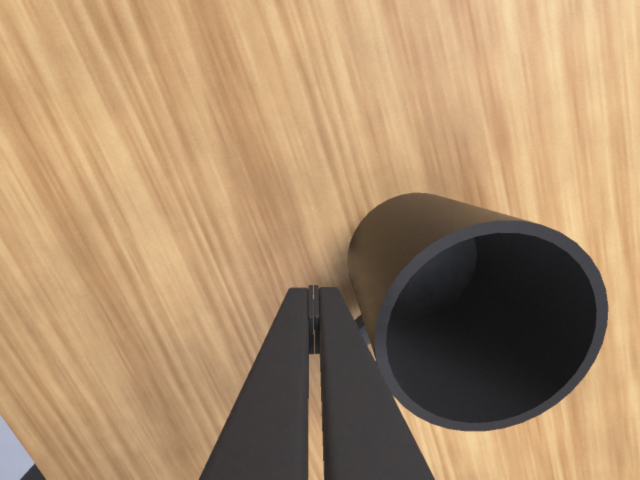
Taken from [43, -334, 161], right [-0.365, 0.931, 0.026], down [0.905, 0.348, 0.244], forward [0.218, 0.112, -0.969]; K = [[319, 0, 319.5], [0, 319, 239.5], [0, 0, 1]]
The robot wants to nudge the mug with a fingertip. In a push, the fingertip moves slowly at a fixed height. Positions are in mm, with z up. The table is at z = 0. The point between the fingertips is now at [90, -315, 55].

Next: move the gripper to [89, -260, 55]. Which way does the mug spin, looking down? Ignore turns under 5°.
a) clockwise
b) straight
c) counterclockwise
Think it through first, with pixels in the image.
The push goes from [313, 302] to [448, 347].
In the image, it goes mostly right.
The center of mass is at [425, 291]. Projected to the push's height, it's at [446, 316].
The push's line passes below the center of mass.
Pushing right, below the center of mass, turns it counterclockwise.
Answer: c

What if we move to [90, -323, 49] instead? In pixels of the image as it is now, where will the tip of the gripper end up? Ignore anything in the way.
[294, 289]

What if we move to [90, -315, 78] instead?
[314, 336]
